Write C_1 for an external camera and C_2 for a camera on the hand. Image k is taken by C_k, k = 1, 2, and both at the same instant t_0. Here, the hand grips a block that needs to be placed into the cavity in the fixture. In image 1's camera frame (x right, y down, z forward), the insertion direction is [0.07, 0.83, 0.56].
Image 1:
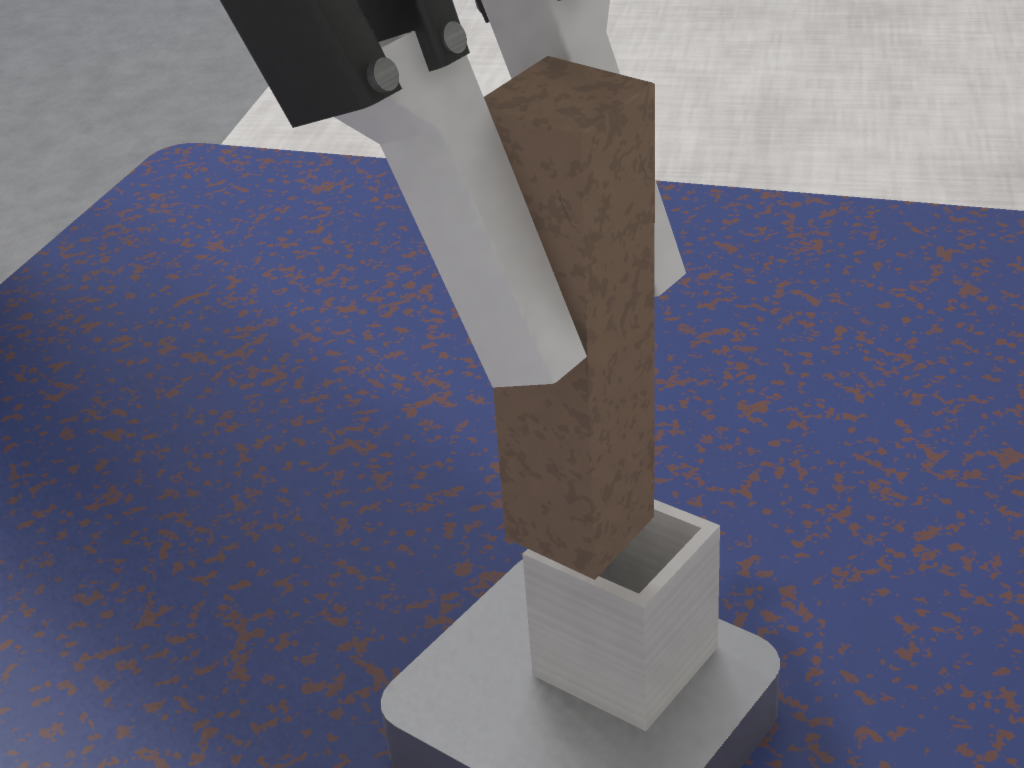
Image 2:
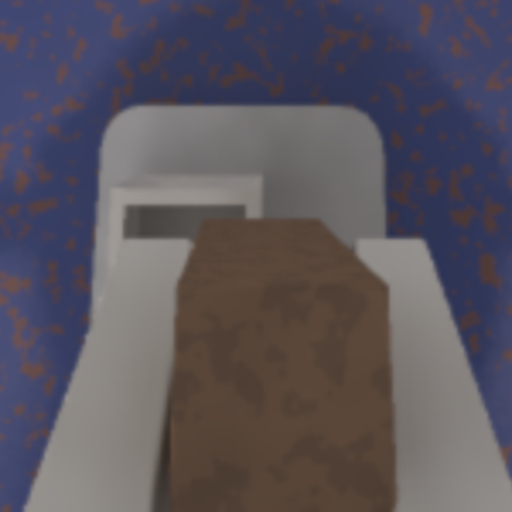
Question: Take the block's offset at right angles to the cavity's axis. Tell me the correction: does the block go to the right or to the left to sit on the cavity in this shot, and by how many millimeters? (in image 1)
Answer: To the right, 7.9 millimeters
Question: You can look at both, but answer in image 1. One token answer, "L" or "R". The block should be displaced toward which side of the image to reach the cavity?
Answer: R
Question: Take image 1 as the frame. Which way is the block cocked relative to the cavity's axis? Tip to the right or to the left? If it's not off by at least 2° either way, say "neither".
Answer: neither
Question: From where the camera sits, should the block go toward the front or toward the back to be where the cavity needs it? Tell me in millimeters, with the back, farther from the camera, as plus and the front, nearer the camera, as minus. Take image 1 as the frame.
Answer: +12.0 mm
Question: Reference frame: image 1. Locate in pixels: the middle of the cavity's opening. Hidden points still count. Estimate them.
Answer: (621,539)
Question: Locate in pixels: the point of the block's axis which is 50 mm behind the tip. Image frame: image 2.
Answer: (269,337)
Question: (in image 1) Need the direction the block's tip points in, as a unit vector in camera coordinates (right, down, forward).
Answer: [0.06, 0.80, 0.60]
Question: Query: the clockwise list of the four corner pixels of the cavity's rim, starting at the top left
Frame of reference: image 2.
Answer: (124,204), (246,205), (244,348), (116,347)
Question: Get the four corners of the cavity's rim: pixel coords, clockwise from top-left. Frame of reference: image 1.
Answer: (541,551), (606,489), (701,528), (639,593)
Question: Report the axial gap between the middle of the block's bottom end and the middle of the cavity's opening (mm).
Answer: 13.2 mm
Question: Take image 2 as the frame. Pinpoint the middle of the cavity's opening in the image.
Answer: (182,274)
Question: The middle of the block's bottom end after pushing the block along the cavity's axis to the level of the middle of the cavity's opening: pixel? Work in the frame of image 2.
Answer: (261,271)
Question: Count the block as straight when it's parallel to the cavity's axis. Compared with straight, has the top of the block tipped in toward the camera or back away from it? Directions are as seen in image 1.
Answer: It has tipped 3 degrees in toward the camera.
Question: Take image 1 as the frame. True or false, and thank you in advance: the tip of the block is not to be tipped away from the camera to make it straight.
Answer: True
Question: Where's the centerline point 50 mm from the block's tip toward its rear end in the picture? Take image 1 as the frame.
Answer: (571,306)
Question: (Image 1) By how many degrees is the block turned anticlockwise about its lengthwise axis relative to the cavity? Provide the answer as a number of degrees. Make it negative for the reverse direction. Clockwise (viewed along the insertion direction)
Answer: 0
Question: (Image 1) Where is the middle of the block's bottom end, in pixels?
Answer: (580,528)
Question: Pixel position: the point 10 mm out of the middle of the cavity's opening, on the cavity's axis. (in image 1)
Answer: (620,500)
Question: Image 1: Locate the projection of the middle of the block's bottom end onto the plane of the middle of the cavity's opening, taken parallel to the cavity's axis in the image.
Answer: (582,581)
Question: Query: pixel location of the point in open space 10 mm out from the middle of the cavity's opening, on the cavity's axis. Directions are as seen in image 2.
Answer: (178,284)
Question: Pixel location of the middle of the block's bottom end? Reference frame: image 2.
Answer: (260,284)
